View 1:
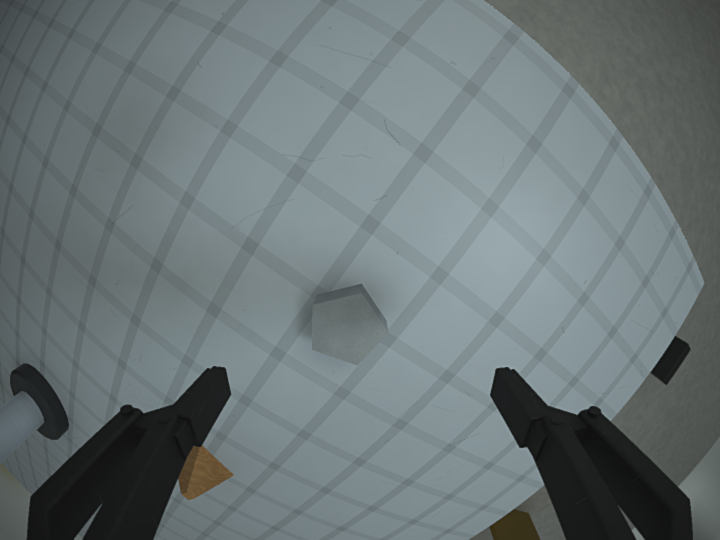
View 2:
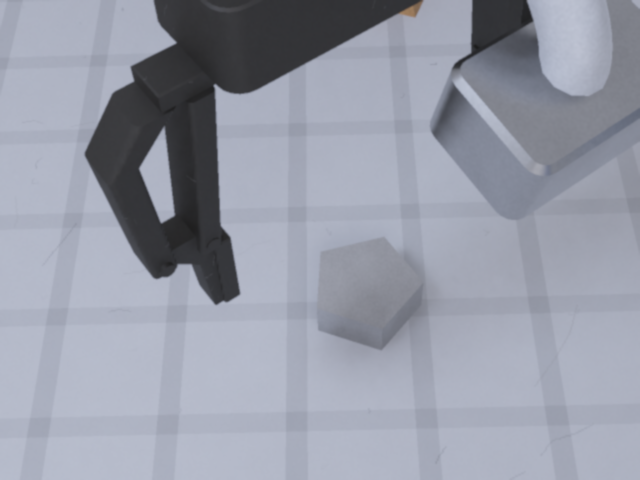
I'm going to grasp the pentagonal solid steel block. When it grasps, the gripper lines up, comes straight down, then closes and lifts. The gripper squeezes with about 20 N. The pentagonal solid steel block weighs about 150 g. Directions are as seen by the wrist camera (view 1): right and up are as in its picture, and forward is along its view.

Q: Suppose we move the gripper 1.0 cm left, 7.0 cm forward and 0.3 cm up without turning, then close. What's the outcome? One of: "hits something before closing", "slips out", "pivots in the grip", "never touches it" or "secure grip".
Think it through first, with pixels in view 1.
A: Open fingertips: (258, 337) and (428, 338)
Their height above the table: 0.5 cm
Way in: clear.
The fingers overlap it by 1.2 cm from their tips.
Width at the pads: 3.6 cm
Once gripped, the pads press on it about 20° from head-on.
Weight: about 150 g
Center of mass: (346, 324), 1.2 cm horizontally from the middle of where it's gripped
The pads can hold that.
Answer: secure grip

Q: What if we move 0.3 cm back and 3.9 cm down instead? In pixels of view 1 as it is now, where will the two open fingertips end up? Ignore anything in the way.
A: (238, 470) and (483, 471)

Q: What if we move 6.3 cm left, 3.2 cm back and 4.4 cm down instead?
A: (85, 478) and (317, 538)
